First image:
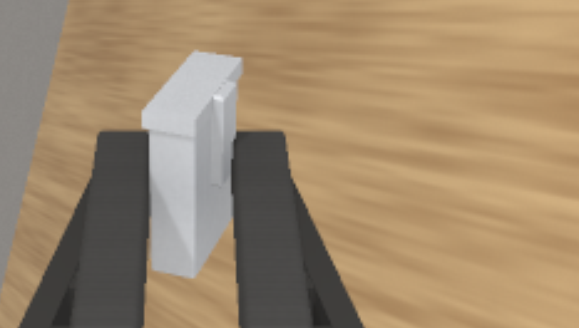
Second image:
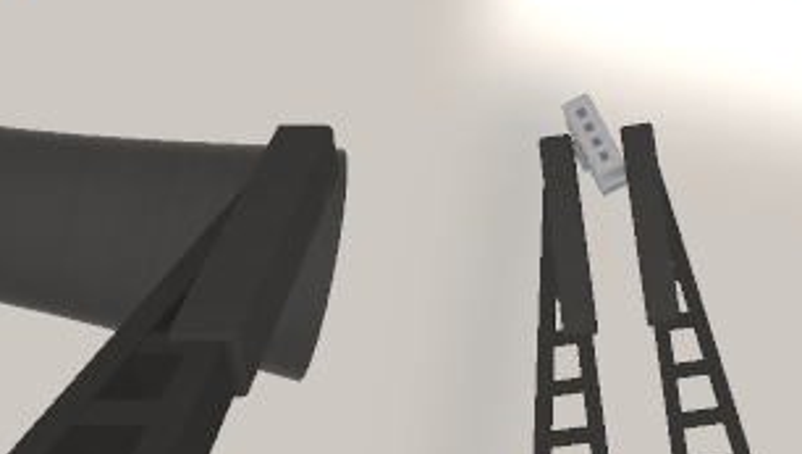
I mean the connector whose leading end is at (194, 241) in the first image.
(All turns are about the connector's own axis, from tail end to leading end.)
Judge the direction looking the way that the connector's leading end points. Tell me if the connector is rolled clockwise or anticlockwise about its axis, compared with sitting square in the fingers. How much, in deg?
Clockwise, 19.9 deg
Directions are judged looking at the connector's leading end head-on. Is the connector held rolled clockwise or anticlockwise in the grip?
Anticlockwise
